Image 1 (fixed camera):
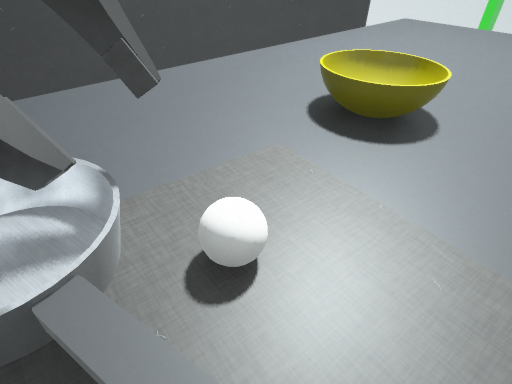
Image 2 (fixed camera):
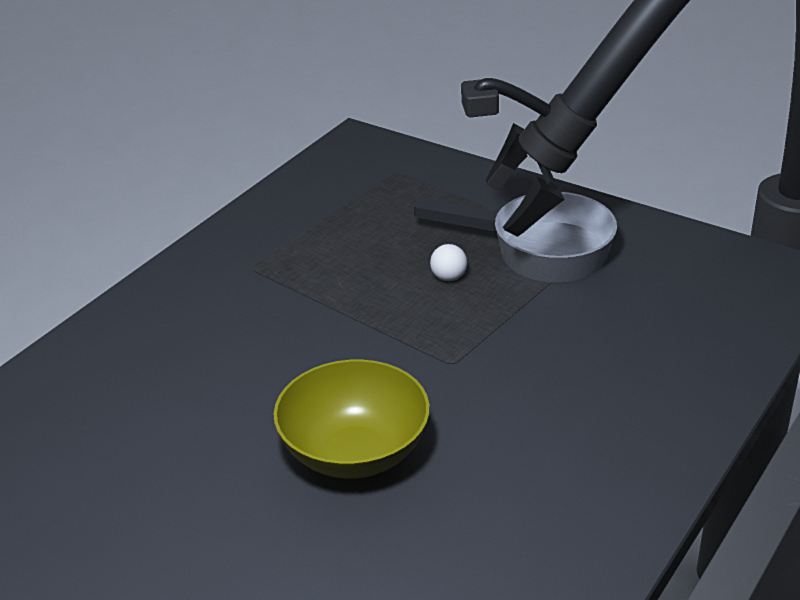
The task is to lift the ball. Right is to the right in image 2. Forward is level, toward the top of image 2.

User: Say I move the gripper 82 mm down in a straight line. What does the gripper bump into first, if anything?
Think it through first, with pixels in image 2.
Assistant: Path of the gripper's tip: (500, 208) to (499, 270)
Height above the table: 86 mm to 4 mm
After 42 mm, a finger hits the pan at (498, 221).
Answer: The pan
